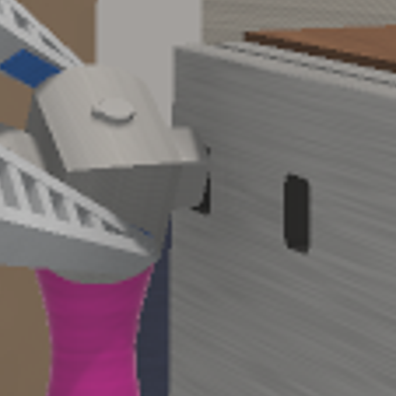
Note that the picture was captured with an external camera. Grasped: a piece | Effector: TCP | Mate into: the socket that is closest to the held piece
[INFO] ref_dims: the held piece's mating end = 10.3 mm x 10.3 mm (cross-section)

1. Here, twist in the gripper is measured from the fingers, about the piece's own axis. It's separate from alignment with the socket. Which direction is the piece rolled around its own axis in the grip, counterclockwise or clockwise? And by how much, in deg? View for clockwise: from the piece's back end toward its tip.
counterclockwise, 13 deg
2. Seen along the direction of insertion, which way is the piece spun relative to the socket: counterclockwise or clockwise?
It's spun clockwise.
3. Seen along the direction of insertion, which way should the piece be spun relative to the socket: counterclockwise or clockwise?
It should be spun counterclockwise.
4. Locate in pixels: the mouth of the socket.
[200, 178]
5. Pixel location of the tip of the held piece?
[197, 166]
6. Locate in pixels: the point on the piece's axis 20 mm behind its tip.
[84, 174]
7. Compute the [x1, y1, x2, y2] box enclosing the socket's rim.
[189, 140, 211, 217]
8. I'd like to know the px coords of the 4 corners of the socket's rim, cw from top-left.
[189, 140], [211, 147], [210, 217], [189, 208]
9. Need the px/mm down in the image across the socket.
5.9
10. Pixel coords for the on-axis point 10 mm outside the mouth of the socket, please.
[142, 182]
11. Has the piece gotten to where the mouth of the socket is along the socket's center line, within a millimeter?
yes
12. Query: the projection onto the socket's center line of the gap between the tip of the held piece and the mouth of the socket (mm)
0.4 mm
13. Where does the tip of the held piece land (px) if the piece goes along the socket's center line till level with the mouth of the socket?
[200, 165]
